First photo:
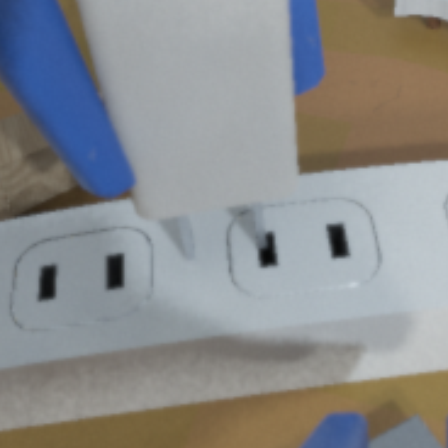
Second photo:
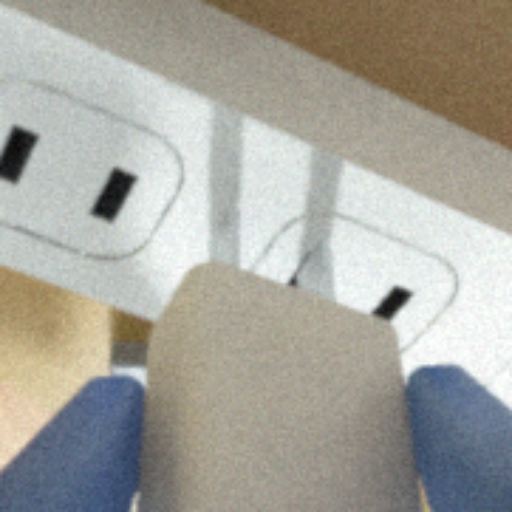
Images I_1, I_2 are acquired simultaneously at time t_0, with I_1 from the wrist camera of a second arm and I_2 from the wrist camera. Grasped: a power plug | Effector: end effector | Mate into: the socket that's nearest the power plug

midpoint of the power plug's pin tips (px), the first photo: (225, 241)
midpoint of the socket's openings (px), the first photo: (302, 244)
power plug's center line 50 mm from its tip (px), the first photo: (186, 9)
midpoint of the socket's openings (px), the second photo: (348, 292)
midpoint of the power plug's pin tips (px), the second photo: (269, 240)
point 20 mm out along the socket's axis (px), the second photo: (359, 404)
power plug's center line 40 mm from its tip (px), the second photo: (278, 495)
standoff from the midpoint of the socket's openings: 0.2 mm
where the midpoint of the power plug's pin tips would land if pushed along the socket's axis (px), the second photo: (269, 239)
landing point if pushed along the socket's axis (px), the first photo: (225, 242)
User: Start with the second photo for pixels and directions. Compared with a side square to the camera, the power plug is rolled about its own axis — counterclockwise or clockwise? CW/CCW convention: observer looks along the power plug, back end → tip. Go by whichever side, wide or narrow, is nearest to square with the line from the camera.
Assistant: clockwise
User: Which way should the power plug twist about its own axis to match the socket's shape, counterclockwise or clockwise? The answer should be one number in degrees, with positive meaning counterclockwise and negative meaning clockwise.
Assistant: -3
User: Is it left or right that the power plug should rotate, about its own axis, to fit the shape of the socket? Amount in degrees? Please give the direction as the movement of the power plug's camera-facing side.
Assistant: right, 3°
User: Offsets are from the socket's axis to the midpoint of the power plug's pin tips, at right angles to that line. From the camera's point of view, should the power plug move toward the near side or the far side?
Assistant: Toward the far side.
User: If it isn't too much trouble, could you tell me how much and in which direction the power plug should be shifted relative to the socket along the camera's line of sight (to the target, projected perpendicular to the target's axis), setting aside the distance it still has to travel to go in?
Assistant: 9.9 mm away from the camera
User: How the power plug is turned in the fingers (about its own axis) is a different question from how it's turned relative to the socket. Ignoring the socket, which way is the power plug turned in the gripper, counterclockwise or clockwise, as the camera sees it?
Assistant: It's turned clockwise in the gripper.
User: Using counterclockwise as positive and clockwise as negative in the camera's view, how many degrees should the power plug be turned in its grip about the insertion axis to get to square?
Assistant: +28°
